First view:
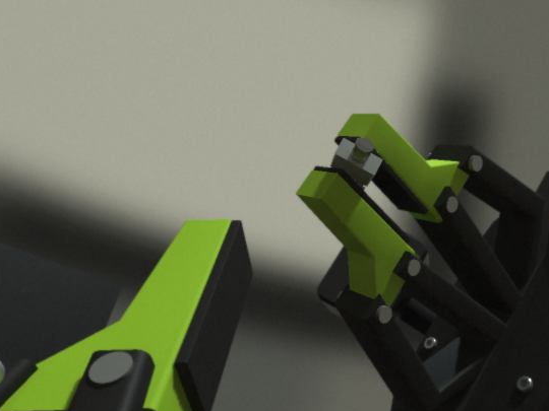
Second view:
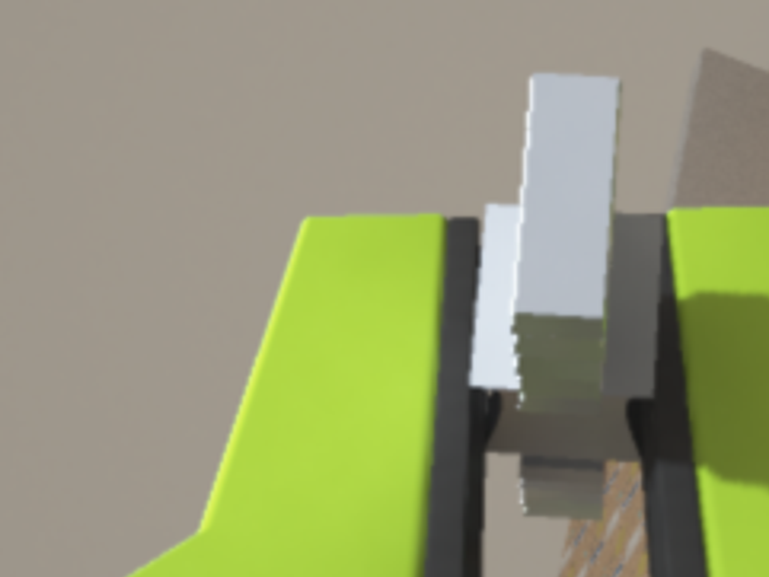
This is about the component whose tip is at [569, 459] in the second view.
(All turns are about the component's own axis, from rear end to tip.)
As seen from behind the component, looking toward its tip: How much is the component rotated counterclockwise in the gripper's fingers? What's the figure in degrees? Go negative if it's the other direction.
-5
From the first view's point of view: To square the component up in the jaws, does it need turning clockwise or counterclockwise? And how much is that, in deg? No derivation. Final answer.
clockwise, 5°
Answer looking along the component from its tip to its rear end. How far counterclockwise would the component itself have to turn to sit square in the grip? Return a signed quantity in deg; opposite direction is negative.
-5
